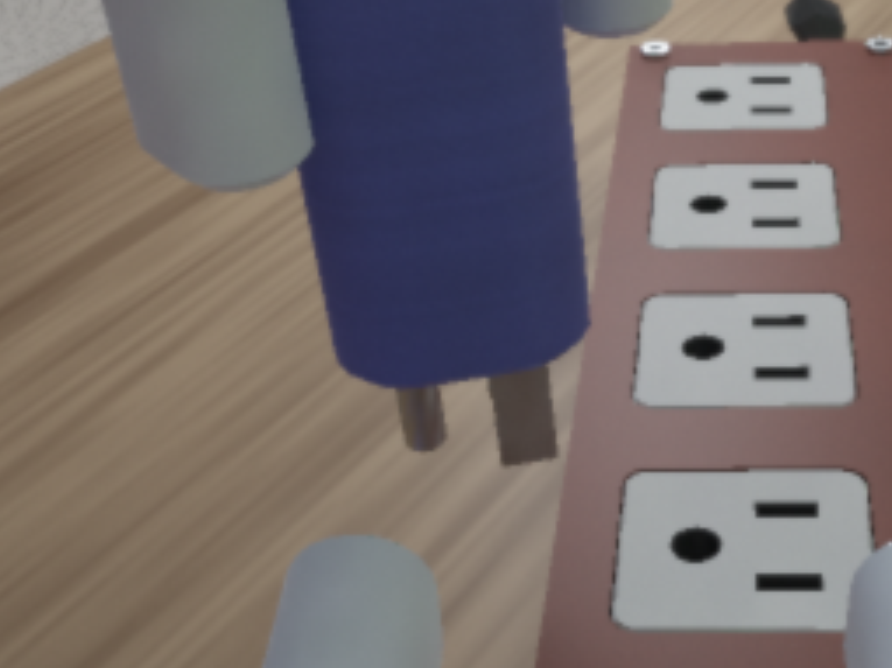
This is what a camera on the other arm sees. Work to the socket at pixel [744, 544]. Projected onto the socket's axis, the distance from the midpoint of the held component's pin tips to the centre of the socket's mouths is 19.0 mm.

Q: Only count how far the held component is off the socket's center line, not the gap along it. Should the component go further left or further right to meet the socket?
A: right

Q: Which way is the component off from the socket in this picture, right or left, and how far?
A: Left, 30 mm

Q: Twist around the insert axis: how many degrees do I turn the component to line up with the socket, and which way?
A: 14°, clockwise

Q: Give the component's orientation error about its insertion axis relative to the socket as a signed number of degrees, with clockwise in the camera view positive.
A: -14°

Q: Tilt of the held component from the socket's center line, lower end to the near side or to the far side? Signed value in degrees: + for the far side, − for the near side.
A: 0

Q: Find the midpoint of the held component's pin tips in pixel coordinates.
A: (478,433)

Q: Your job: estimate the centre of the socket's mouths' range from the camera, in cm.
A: 18.8 cm

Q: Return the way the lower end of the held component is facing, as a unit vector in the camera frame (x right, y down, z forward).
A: [0.06, 0.85, 0.52]

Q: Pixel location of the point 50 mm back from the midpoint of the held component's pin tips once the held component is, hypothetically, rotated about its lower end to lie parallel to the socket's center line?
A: (424,25)

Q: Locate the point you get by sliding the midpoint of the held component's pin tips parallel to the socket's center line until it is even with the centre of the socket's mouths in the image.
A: (494,558)
